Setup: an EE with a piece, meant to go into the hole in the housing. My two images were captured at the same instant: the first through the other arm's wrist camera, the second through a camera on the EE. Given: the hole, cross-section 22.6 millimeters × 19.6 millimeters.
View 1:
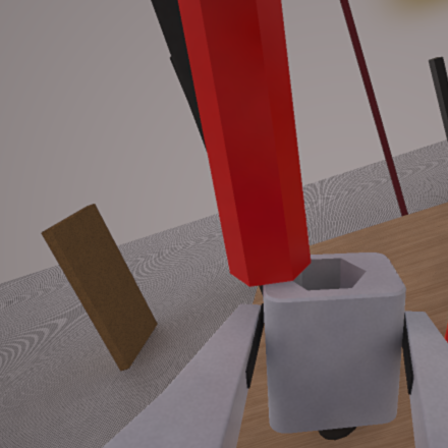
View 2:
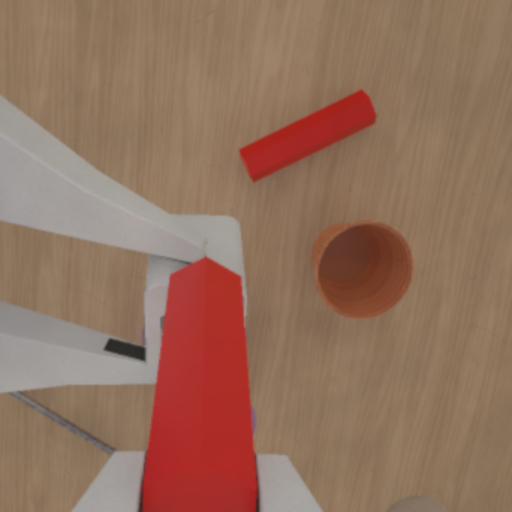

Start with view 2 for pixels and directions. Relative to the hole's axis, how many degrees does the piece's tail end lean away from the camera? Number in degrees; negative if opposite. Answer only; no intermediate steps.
-6
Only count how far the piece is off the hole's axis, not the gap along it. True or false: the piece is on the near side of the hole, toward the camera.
True
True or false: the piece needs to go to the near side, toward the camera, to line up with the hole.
False
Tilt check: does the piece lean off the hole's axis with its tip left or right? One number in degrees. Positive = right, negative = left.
+1
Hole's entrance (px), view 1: [325, 273]
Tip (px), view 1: [271, 267]
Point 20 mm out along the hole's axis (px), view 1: [325, 201]
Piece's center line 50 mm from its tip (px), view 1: [241, 71]
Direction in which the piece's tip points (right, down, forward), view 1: [0.07, 0.91, 0.40]
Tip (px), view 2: [205, 293]
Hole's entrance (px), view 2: [195, 334]
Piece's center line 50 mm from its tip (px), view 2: [202, 404]
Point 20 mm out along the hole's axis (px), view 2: [195, 380]
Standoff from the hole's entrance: 1 mm
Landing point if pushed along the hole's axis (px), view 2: [205, 291]
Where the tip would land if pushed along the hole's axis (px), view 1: [271, 271]
